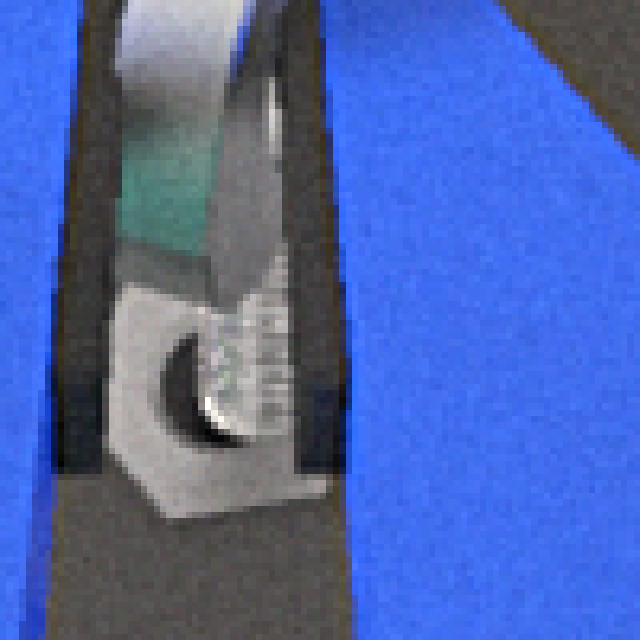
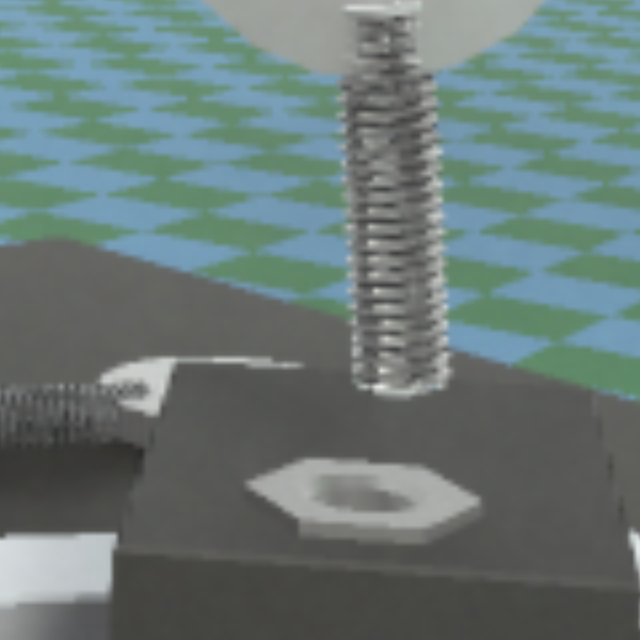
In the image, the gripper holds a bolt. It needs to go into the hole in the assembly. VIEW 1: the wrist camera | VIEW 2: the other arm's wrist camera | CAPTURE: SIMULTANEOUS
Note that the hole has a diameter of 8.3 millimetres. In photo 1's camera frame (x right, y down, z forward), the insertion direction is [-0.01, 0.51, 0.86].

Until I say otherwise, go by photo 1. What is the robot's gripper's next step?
Tilt the bolt's top 8 degrees to the near side, pivoting on its leading end. Shift the bolt 3 mm left and 3 mm to the far side. Then push it straight in.
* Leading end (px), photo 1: x=266, y=384
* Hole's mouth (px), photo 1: x=225, y=380
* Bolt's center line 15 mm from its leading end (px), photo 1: x=272, y=253
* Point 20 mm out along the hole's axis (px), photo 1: x=229, y=253
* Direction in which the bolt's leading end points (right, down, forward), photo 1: [-0.01, 0.62, 0.78]
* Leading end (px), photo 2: x=402, y=382
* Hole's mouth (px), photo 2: x=363, y=492
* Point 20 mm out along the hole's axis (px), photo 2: x=382, y=247
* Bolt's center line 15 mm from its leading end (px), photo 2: x=393, y=199
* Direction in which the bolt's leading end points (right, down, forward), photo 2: [0.05, 0.93, 0.37]
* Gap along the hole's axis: 8 mm
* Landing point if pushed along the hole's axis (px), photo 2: x=394, y=482
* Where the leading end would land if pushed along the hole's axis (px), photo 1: x=262, y=432
